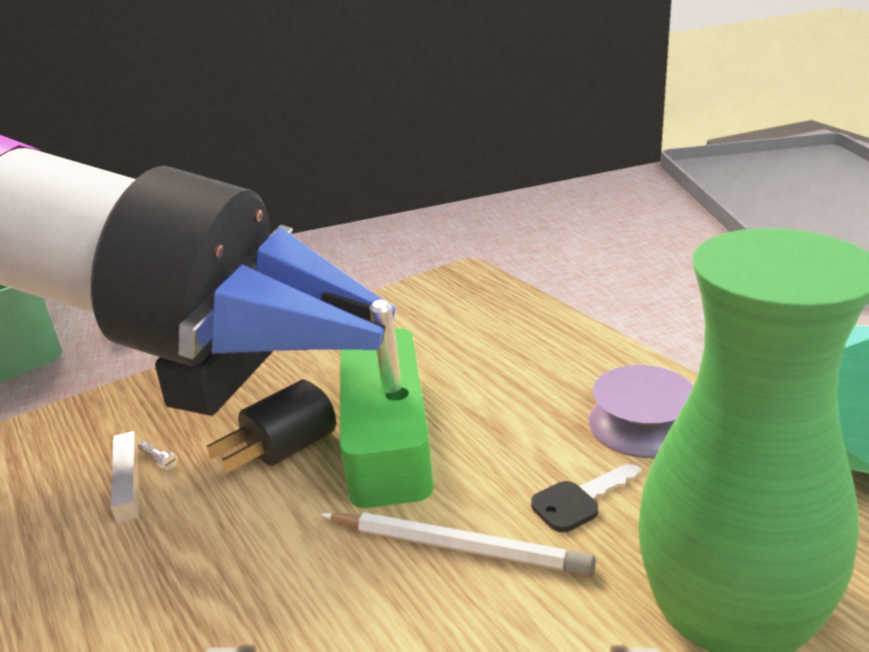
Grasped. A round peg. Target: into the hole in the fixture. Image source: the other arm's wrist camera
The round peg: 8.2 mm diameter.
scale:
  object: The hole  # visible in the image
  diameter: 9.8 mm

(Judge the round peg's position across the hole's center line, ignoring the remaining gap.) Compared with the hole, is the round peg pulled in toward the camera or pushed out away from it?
Pushed out

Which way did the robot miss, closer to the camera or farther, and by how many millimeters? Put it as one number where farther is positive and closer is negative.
+3.1 mm

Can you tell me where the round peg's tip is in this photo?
(392, 389)

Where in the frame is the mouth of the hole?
(397, 393)

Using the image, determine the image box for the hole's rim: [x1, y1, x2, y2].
[385, 386, 409, 400]

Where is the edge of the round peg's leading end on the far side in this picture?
(391, 385)

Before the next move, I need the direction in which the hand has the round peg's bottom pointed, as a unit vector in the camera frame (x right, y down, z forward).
[0.08, 0.84, 0.53]

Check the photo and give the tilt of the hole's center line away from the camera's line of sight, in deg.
55.9

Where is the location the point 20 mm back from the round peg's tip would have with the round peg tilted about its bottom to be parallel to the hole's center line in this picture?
(386, 347)

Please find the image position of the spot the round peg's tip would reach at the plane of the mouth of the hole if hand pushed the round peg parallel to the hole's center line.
(392, 390)

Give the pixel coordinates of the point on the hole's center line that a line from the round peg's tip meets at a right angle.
(396, 393)
